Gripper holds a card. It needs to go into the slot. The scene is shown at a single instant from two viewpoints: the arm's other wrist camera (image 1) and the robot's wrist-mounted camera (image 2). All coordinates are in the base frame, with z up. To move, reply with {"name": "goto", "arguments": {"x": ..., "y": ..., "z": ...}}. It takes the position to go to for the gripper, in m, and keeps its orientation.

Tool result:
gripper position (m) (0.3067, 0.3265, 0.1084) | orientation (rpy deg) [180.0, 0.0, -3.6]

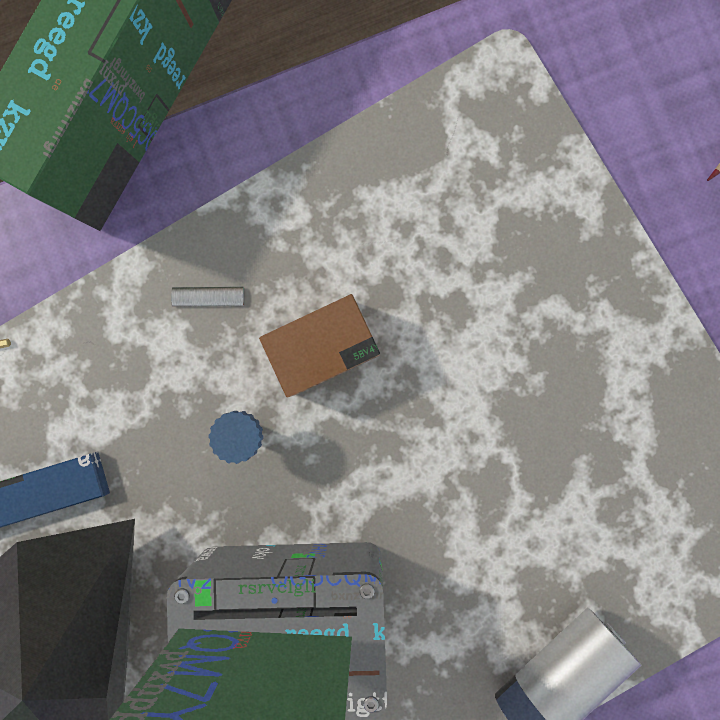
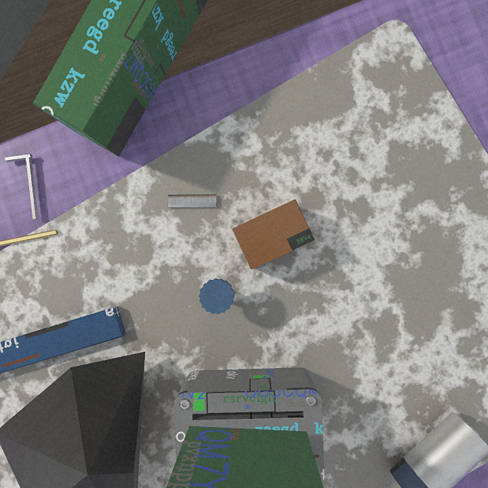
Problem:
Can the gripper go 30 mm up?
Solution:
{"name": "goto", "arguments": {"x": 0.3067, "y": 0.3265, "z": 0.1384}}
